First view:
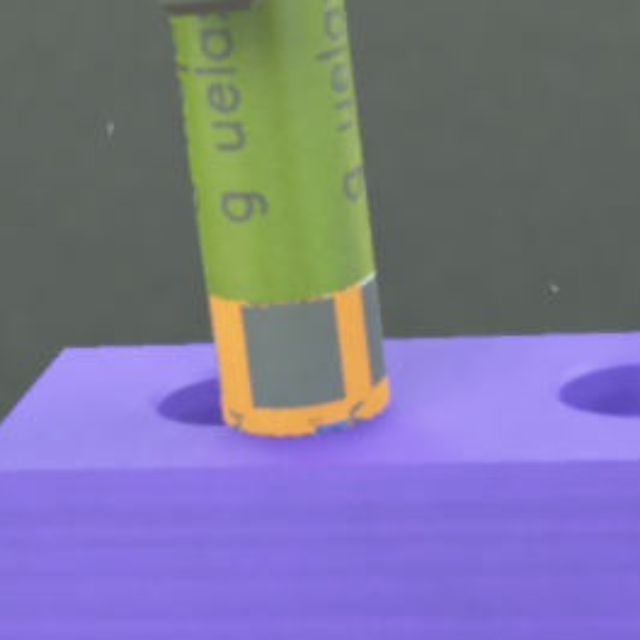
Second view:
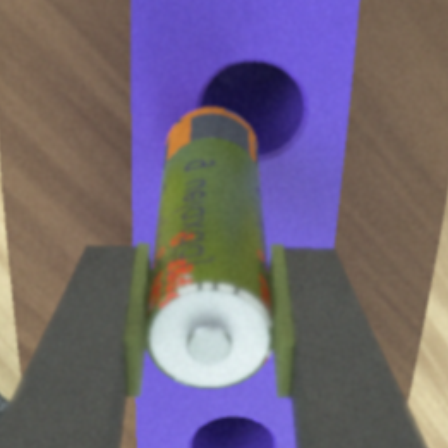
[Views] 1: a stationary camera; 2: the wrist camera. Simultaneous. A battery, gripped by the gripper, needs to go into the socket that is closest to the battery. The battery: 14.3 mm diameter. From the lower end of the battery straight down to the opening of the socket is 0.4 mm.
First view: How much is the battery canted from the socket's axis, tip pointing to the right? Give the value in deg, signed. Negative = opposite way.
2

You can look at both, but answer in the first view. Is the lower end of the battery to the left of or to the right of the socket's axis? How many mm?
5.1 mm right

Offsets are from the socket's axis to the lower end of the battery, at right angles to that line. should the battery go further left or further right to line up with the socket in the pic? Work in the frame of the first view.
further left

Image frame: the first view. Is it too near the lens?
Yes
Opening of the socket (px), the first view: (246, 393)
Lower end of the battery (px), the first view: (306, 410)
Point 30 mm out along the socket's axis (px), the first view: (216, 59)
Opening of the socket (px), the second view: (252, 111)
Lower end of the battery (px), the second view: (211, 149)
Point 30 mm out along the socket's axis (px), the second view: (262, 210)
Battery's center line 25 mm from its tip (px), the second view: (210, 228)
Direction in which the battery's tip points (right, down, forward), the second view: [0.00, -0.44, 0.90]
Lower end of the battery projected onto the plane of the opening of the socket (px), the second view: (211, 148)
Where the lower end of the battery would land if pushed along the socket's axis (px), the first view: (307, 414)

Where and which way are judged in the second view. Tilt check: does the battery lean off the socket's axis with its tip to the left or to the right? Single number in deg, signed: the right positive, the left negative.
0

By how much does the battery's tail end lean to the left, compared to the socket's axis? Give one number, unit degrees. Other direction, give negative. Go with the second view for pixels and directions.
0

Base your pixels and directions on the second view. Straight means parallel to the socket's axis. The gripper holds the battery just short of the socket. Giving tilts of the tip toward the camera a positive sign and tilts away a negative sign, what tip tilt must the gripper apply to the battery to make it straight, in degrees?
+2°
